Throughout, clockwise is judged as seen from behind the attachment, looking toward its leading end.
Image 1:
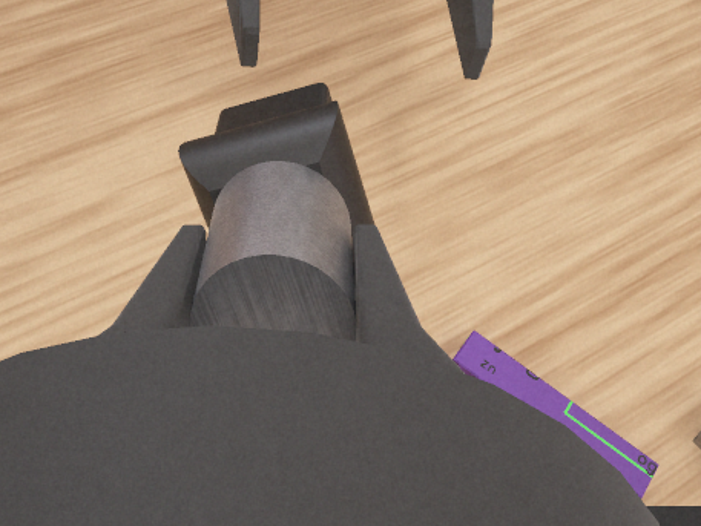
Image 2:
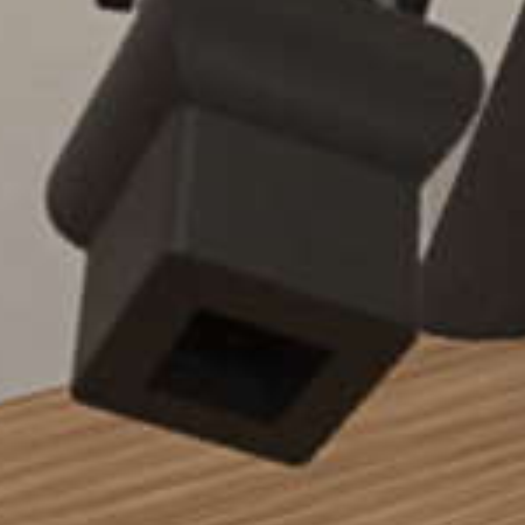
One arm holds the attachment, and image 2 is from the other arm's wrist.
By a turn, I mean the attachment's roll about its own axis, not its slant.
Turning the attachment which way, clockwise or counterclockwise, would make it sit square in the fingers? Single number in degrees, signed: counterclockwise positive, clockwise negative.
-16.0
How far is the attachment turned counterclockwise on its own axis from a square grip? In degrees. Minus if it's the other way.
+16.0
